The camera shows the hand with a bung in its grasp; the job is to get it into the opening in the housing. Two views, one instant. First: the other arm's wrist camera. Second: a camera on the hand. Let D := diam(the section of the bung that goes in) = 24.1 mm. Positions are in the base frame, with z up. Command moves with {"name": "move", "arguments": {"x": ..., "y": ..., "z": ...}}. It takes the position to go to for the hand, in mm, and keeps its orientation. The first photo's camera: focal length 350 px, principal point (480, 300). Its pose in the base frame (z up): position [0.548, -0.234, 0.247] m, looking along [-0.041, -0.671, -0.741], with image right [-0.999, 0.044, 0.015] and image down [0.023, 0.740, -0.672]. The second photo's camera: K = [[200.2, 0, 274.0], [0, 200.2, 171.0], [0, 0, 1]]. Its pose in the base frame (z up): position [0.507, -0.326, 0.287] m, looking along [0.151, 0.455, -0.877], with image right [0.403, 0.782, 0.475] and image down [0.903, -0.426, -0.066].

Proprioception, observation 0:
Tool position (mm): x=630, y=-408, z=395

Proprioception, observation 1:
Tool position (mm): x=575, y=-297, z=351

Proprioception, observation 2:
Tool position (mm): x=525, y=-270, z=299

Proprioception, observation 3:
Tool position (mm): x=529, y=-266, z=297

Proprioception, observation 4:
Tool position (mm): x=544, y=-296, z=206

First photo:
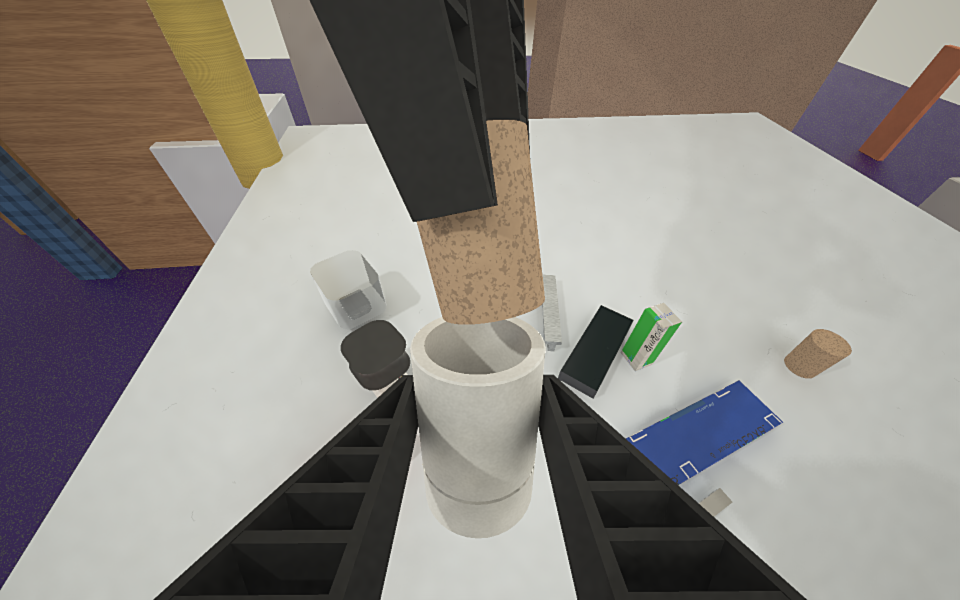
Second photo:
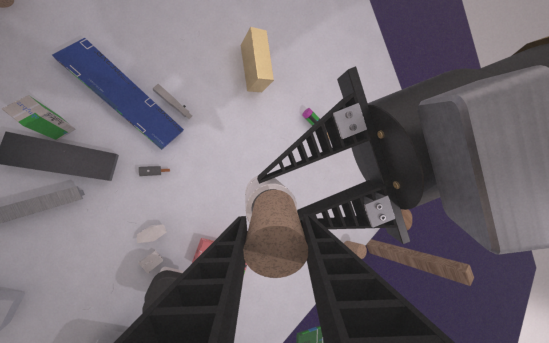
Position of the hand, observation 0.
x=630, y=-408, z=395
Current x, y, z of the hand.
x=544, y=-296, z=206
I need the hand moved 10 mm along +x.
{"name": "move", "arguments": {"x": 554, "y": -296, "z": 206}}
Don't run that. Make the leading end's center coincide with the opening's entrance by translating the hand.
{"name": "move", "arguments": {"x": 547, "y": -294, "z": 196}}
